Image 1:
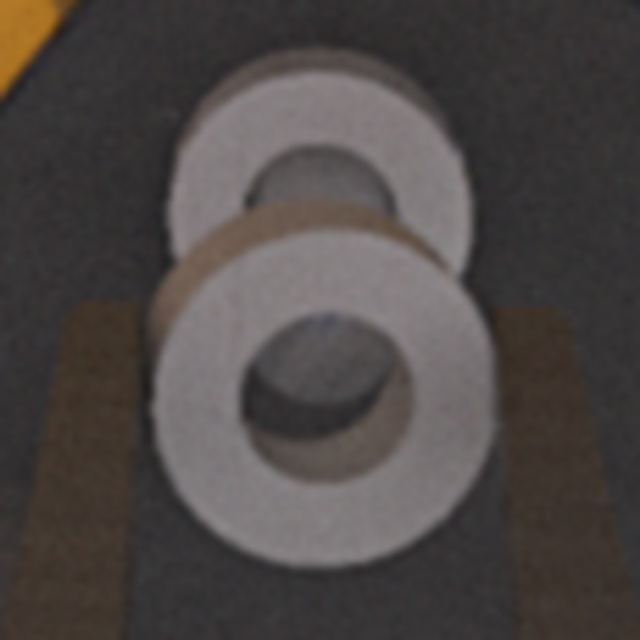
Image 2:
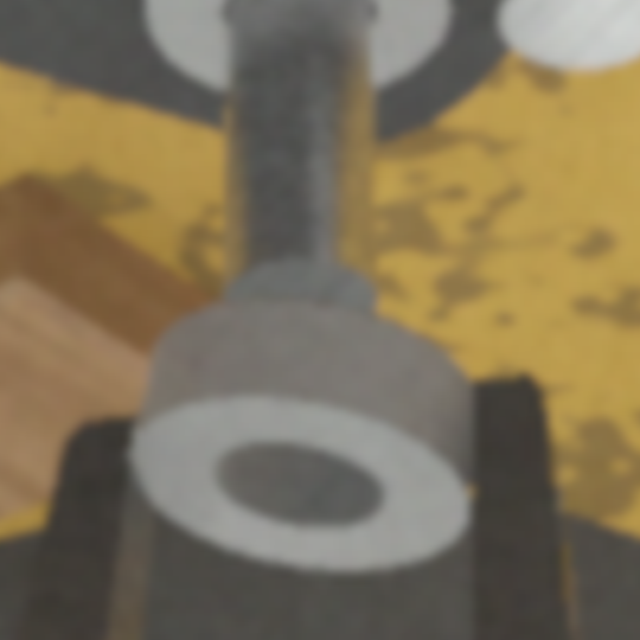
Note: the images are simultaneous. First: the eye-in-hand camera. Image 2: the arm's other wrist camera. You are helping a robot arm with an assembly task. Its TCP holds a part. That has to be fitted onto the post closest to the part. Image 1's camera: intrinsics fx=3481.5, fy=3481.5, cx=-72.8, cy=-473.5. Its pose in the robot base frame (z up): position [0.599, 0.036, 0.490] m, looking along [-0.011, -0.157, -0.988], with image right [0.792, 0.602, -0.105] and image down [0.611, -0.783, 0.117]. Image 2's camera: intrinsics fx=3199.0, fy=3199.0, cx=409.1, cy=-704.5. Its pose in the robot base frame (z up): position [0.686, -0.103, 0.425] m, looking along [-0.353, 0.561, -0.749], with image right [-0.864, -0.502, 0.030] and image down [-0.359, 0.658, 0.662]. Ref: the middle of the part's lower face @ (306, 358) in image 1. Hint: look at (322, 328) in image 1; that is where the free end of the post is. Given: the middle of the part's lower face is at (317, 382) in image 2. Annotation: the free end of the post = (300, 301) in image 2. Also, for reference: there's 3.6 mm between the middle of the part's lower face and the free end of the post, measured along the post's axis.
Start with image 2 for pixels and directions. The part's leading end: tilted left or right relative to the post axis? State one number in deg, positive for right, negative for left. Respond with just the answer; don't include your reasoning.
9.9

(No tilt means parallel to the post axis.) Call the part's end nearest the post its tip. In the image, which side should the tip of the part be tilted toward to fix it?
Left

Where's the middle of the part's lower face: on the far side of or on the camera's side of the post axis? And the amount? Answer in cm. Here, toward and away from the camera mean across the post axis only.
0.0 cm

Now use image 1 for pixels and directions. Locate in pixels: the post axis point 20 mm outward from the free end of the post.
(326, 528)

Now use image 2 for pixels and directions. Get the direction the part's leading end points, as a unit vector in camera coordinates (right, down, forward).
[0.14, -0.67, 0.73]

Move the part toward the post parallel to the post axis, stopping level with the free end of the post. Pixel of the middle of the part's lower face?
(316, 300)

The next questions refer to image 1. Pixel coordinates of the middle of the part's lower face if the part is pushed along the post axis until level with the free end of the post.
(306, 327)

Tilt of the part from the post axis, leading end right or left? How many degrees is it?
Left, 10.0 degrees

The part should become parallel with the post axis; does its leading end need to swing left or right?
Right
